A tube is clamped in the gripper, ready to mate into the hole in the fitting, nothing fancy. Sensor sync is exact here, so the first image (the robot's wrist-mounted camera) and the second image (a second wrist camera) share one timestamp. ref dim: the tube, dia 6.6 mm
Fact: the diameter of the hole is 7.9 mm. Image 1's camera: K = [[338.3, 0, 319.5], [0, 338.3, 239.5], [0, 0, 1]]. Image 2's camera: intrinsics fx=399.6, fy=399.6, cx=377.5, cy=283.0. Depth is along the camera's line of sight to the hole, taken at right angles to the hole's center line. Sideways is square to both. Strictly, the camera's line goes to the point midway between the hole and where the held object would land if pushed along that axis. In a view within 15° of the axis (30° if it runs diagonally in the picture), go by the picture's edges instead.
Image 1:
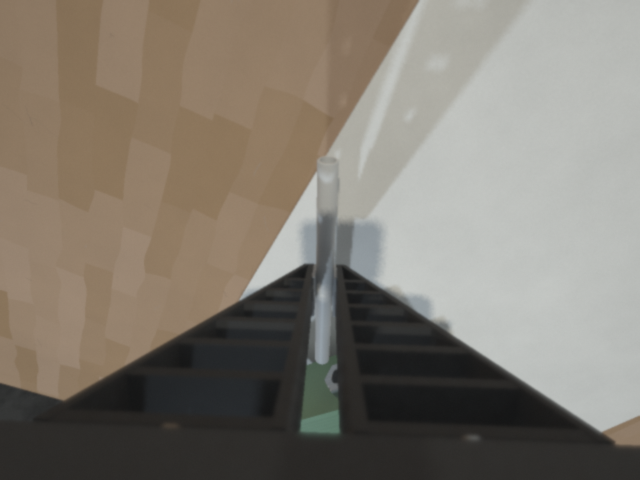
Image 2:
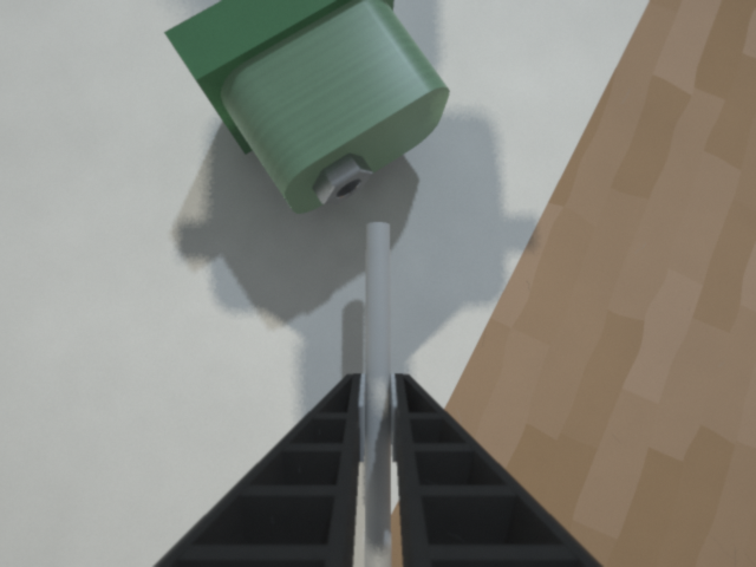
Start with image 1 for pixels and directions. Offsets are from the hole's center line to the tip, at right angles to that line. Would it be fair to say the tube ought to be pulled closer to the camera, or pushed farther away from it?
pulled

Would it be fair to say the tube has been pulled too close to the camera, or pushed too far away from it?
pushed

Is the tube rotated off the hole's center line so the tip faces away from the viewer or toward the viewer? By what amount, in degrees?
away, 23 degrees

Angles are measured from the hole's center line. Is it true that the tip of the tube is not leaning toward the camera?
Yes

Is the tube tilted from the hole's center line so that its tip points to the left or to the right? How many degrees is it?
left, 25 degrees

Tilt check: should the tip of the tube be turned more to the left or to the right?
right

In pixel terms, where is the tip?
(322, 358)

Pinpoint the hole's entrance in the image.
(338, 375)

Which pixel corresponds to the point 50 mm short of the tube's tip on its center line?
(324, 278)

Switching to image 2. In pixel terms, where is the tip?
(378, 225)

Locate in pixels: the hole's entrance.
(348, 188)

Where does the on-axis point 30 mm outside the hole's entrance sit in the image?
(410, 279)

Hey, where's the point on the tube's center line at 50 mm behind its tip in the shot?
(378, 413)

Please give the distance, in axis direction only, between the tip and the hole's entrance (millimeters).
12.5 mm

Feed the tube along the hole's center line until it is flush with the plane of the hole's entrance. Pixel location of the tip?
(353, 188)

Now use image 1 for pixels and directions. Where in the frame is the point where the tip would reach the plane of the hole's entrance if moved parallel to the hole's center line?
(335, 372)

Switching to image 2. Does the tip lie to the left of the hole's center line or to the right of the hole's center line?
right

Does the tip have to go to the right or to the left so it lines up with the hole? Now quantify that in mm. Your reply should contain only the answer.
left, 1.0 mm

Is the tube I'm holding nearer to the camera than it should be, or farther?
It's farther than it should be.

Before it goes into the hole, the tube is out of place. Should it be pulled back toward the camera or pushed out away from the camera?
Pulled back
